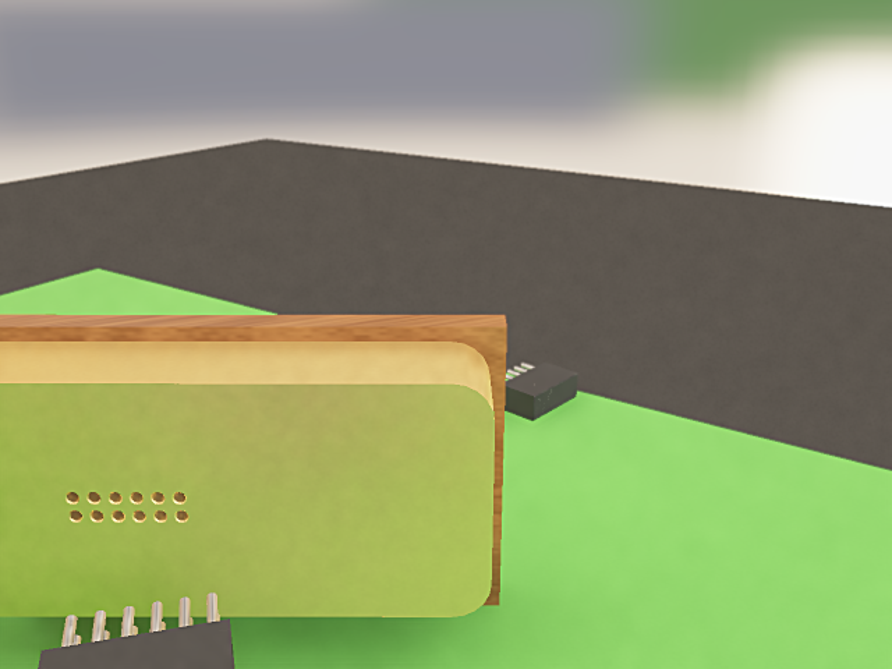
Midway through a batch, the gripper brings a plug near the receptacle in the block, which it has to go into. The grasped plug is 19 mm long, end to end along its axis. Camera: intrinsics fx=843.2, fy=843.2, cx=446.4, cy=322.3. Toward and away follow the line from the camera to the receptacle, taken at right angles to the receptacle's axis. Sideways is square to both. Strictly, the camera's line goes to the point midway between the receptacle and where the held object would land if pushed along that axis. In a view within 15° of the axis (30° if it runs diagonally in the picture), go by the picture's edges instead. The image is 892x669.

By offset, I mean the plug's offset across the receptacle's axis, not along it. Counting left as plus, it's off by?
-10.1 mm
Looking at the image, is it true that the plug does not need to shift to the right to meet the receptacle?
Yes
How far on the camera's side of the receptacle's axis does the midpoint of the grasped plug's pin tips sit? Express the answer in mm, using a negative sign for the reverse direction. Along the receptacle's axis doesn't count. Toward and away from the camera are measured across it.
7.5
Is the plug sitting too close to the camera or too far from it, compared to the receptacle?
Too close
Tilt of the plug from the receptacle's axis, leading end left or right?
left
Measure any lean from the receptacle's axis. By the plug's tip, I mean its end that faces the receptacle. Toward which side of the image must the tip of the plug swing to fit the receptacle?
Right
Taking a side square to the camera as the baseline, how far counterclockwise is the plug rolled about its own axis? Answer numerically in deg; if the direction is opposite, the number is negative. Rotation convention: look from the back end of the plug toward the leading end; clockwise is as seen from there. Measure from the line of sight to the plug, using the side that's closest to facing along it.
9
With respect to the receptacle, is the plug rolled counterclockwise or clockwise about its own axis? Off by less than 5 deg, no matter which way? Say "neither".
neither
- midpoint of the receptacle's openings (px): [127, 507]
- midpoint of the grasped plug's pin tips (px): [144, 617]
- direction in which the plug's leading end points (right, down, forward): [-0.26, -0.43, 0.86]
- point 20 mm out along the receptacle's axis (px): [76, 585]
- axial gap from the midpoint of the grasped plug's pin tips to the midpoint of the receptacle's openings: 28.2 mm
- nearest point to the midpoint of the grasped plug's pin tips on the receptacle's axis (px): [51, 624]
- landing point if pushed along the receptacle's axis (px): [202, 501]
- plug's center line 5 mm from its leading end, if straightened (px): [131, 644]
